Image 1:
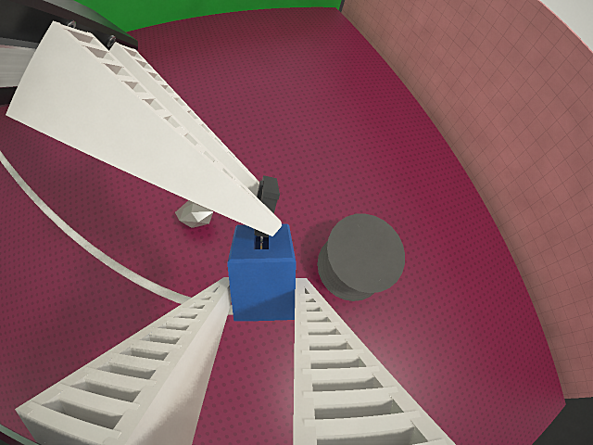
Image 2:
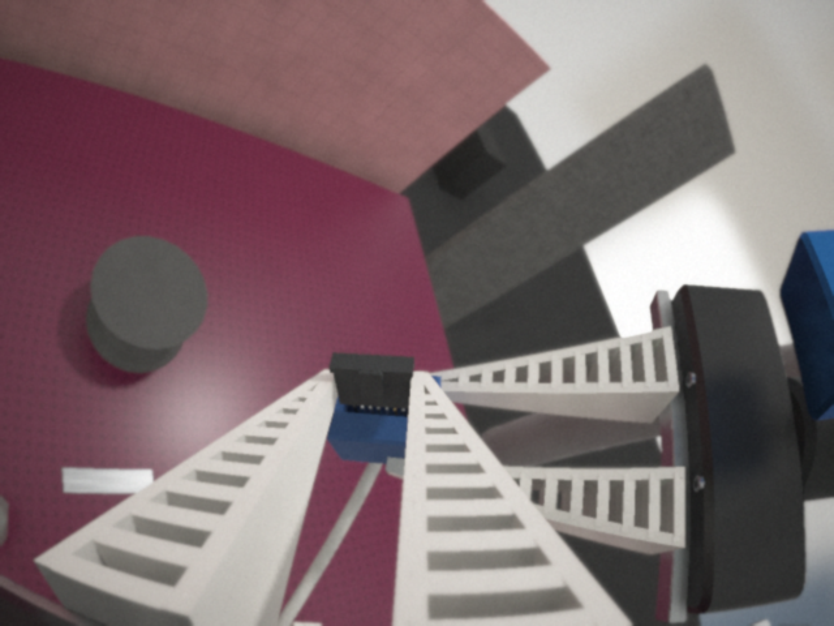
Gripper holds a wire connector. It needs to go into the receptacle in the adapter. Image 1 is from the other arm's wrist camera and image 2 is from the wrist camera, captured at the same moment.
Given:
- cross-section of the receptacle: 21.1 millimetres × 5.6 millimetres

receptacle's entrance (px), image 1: [261, 237]
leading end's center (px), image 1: [260, 225]
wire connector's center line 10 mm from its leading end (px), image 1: [266, 201]
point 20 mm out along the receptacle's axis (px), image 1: [259, 187]
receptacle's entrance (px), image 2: [377, 406]
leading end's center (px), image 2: [376, 400]
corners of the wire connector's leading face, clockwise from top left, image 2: [342, 390], [412, 395], [410, 409], [339, 404]
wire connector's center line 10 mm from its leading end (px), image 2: [373, 378]
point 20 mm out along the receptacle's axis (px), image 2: [370, 378]
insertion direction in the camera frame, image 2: [0.02, 0.55, 0.83]
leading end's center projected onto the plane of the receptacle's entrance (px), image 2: [377, 406]
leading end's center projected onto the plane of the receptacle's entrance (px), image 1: [261, 237]
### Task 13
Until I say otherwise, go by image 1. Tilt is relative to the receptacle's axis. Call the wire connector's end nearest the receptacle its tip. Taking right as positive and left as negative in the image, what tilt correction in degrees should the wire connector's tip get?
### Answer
14°
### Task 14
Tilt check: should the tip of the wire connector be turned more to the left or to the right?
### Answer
right
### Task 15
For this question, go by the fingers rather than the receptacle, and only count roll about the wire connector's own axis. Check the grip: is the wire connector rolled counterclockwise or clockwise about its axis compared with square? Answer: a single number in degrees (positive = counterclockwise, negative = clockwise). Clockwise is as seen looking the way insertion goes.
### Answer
-3
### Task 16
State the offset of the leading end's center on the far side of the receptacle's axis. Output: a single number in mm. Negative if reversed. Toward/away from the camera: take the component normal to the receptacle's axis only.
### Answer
0
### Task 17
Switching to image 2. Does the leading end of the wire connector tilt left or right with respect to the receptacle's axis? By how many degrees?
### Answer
left, 5 degrees
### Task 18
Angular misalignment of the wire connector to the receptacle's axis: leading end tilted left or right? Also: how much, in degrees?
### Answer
left, 5 degrees
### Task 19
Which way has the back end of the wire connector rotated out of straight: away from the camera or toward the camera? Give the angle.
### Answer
Away from the camera, 13°
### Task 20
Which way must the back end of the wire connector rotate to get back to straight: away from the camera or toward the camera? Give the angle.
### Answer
Toward the camera, 13°
